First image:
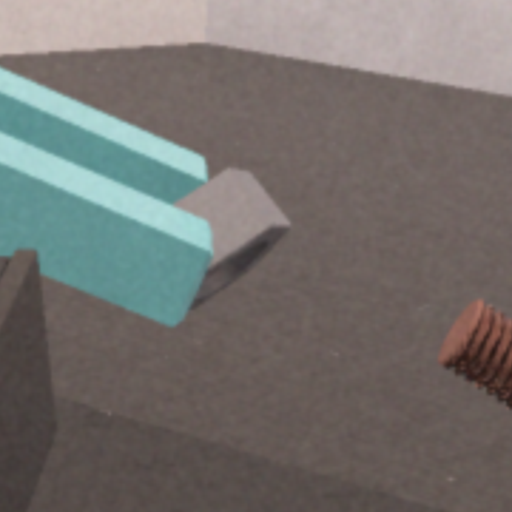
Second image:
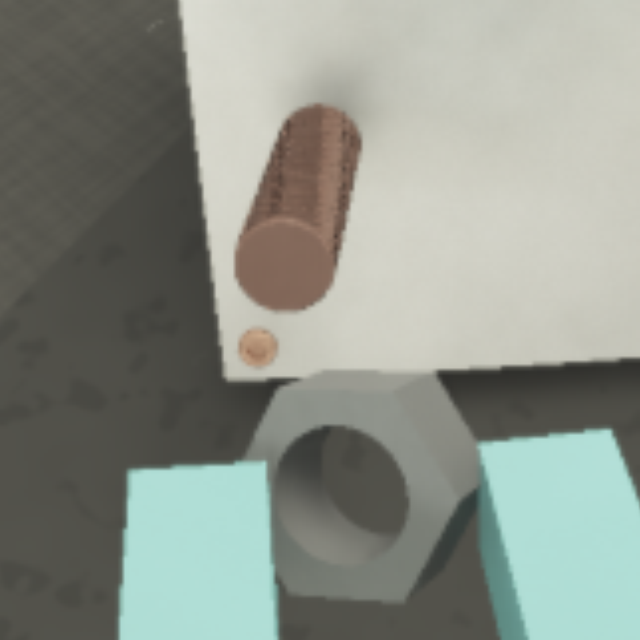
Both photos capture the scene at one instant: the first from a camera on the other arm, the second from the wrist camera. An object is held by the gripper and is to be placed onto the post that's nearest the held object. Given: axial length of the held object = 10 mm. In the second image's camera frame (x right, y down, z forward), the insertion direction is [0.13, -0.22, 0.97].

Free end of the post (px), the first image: (458, 331)
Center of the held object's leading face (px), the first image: (231, 269)
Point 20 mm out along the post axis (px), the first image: (346, 260)
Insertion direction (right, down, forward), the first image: [0.83, 0.54, 0.15]
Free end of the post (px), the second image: (283, 267)
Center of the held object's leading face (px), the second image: (384, 469)
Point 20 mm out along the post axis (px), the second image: (261, 342)
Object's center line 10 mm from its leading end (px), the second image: (341, 495)
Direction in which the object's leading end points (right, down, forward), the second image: [0.46, 0.04, 0.89]
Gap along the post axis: 34.4 mm
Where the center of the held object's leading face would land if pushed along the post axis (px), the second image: (399, 319)
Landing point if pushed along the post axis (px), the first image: (435, 396)

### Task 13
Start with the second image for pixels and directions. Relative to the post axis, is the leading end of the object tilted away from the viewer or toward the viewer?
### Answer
Away

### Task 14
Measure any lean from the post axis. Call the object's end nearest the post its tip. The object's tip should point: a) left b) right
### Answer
a

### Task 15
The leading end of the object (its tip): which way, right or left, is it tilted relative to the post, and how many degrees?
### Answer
Right, 22°

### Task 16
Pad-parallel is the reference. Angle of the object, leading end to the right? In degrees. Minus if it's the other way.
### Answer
27

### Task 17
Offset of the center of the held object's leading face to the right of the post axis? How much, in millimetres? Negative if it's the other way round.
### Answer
14.0

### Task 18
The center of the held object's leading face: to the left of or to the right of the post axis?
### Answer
Right

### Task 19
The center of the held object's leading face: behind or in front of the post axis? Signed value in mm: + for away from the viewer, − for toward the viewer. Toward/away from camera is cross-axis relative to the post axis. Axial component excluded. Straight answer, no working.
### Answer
3.7

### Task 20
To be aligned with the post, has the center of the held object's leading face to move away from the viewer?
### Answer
No

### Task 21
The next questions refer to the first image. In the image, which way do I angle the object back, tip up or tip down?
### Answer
Tip up
